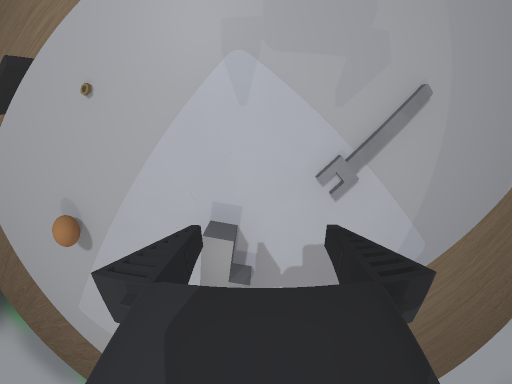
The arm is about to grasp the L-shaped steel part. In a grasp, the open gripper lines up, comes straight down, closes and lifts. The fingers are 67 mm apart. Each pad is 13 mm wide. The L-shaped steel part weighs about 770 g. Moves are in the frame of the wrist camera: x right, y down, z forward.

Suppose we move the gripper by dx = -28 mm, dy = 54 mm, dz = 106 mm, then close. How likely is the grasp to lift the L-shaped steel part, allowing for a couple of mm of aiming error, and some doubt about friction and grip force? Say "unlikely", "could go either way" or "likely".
could go either way
